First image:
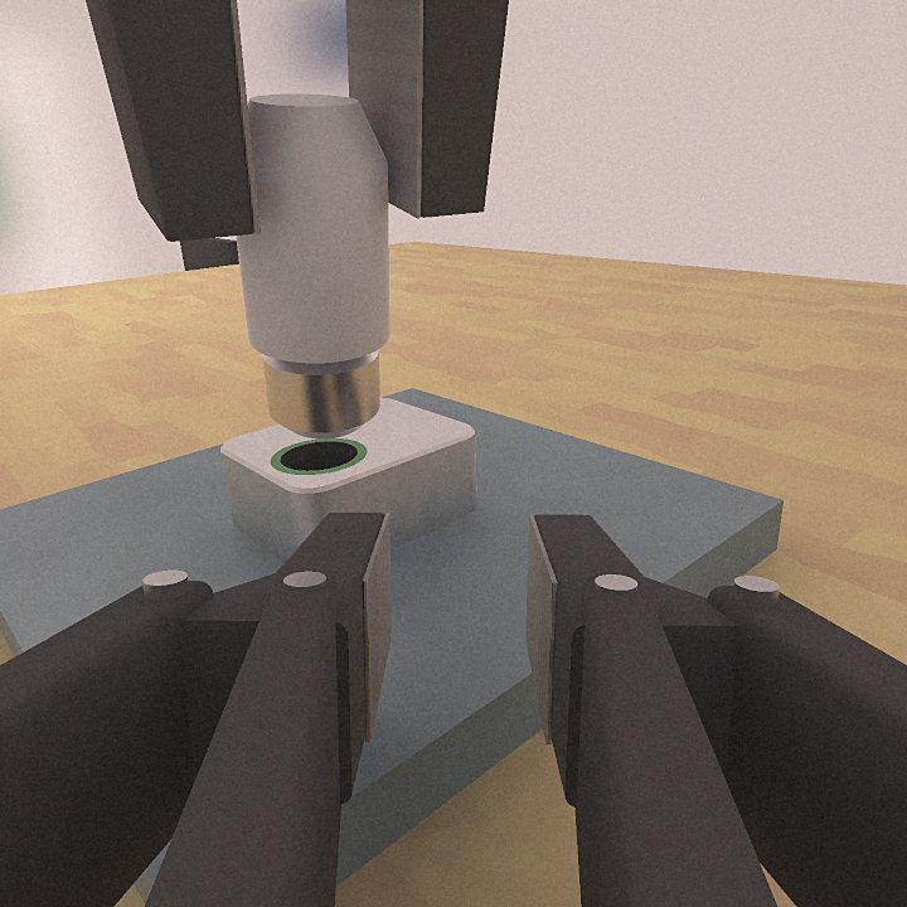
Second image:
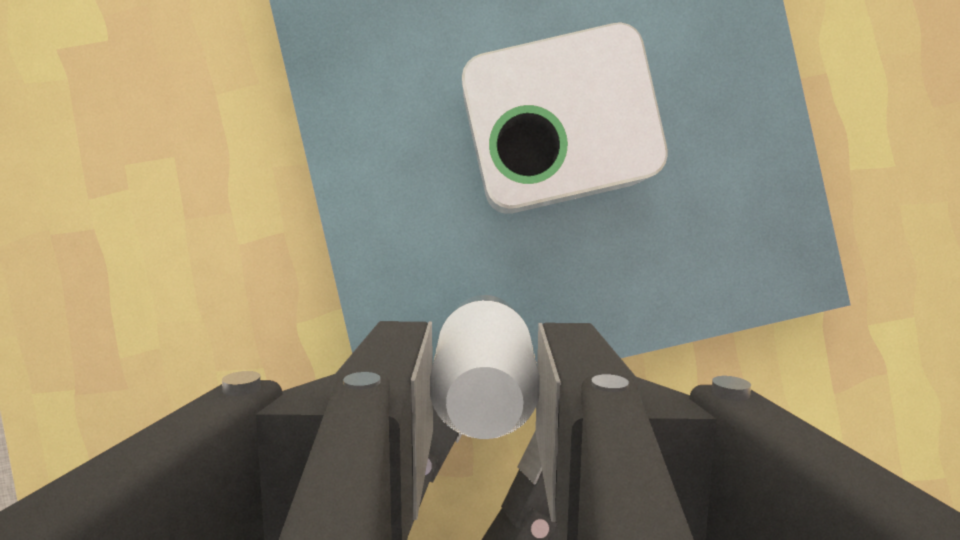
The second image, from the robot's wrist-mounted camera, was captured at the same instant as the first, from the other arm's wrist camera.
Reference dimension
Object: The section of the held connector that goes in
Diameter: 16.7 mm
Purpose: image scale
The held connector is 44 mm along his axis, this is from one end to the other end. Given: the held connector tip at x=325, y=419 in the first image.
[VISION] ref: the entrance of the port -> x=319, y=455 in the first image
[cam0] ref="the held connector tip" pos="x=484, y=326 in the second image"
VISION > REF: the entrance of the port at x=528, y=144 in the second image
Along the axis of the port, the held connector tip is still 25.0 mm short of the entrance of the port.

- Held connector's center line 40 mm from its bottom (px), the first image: x=307, y=137
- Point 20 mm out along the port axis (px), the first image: x=308, y=370
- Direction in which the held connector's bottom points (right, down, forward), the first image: [-0.04, 0.85, 0.53]
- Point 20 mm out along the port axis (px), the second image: x=534, y=129
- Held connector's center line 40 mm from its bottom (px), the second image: x=484, y=393
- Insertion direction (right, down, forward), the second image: [0.00, -0.02, 1.00]
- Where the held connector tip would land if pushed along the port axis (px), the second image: x=483, y=316
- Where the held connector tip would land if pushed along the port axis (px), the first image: x=342, y=561

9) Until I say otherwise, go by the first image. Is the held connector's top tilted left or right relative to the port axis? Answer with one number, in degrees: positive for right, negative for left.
3

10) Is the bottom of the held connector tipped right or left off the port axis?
Left

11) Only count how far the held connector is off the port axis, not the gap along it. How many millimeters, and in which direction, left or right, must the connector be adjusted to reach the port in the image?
2.0 mm, left

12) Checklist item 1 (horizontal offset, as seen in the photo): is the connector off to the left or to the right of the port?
Right

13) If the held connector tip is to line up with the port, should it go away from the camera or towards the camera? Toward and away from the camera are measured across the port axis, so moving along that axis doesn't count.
Away

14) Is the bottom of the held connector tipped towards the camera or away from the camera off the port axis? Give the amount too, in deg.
Away, 10°

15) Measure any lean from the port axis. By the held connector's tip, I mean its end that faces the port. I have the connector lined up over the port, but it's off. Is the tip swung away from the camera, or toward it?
Away from the camera.

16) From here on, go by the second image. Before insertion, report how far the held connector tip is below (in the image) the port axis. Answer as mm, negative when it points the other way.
47.6

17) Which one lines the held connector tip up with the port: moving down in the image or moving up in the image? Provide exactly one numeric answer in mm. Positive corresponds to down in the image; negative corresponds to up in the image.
-47.6
